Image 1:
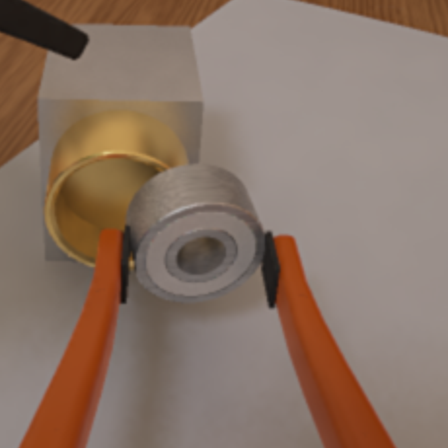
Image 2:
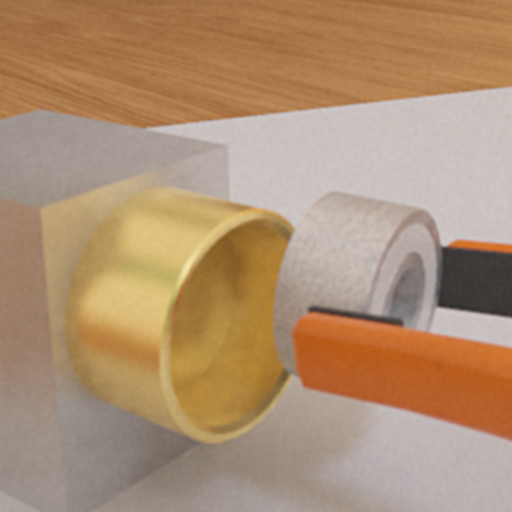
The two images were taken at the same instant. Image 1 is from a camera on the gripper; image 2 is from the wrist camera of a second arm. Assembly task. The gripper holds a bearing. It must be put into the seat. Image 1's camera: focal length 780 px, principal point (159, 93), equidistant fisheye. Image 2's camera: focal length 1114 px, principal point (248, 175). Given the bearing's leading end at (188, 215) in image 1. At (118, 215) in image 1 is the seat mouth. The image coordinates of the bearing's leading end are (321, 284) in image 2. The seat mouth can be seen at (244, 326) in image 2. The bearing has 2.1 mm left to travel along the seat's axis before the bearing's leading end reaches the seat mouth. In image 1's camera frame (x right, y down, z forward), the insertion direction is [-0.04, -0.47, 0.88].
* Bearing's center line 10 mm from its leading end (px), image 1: (198, 246)
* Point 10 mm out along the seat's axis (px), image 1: (118, 244)
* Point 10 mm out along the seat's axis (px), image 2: (303, 345)
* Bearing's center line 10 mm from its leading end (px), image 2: (384, 299)
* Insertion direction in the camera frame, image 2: [-0.77, -0.16, 0.61]
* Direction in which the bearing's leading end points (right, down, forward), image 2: [-0.85, -0.17, 0.50]
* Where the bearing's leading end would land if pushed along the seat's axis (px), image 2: (309, 281)
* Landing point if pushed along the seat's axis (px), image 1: (188, 210)

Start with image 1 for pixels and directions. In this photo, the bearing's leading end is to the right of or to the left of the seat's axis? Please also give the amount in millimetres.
Right, 15 mm

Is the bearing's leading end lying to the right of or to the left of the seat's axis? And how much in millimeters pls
Right, 15 mm

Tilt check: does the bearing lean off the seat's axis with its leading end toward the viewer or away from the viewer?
Toward

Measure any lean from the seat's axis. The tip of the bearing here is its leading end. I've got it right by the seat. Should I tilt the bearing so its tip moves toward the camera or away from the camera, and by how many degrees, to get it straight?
Tip away from the camera, 3°

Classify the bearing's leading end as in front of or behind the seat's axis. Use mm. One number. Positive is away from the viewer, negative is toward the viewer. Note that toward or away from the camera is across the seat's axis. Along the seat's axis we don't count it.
-1

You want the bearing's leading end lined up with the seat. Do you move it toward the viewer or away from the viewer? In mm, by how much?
Away, 1 mm

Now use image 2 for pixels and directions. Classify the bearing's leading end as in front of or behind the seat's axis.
Behind
